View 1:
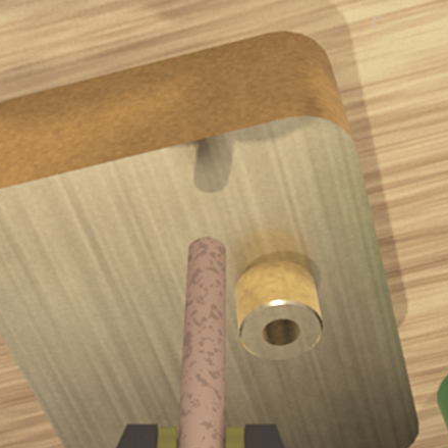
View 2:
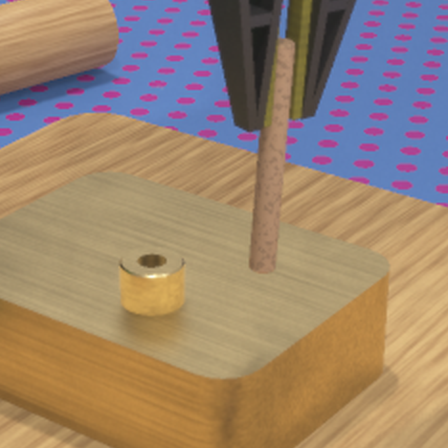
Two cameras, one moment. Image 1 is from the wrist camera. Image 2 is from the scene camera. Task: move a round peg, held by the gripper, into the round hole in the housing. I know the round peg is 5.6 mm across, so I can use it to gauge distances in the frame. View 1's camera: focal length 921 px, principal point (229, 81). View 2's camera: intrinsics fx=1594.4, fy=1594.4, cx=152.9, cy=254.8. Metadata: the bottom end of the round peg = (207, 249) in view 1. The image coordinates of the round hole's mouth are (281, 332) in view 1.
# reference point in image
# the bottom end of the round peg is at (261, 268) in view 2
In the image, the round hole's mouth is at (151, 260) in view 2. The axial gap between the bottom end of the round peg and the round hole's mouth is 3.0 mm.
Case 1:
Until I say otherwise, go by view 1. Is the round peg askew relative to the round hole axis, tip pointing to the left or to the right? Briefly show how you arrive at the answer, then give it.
Tip at (207, 249)
30 mm back along its center line: (202, 417)
If it were straight, that would be at (218, 418)
The difference has a component of 15.6 px to the left
At about 8.23 px/mm, that's 15.6 / 8.23 = 1.9 mm
Its rear end leans asin(1.9 / 30) = 4° that way, so its tip points to the right
=> right
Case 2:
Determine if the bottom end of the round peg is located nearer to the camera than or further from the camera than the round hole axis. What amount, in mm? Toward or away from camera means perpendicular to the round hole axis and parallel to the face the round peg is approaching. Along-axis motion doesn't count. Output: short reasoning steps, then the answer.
View 1: tip at (207, 249), round hole at (281, 332)
View 2: tip at (261, 268), round hole at (151, 260)
Let g be the gap along the axis, d the offset away from view 1's camera, and s the offset to the right in view 1
s ≈ -10.1 mm
In view 1 it looks -13.4 mm out along the axis: 0.74 g + 0.67 d + 0.03 s = -13.4
In view 2 it looks 22.9 mm across the axis (right is positive): -0.68 d - 0.73 s = 22.9
Solving: g = 3.0 mm, d = -22.8 mm
=> nearer, 22.8 mm
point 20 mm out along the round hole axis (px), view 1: (296, 436)
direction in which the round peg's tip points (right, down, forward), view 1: [0.00, -0.53, 0.85]
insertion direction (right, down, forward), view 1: [-0.06, -0.53, 0.84]
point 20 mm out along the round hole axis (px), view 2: (150, 175)
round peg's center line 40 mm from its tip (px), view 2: (277, 86)
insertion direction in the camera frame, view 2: [0.01, 0.89, 0.46]
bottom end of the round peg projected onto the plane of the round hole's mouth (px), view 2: (261, 281)
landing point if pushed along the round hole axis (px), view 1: (206, 235)
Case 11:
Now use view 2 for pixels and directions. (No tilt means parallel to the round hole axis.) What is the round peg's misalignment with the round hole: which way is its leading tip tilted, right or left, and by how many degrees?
Left, 3 degrees
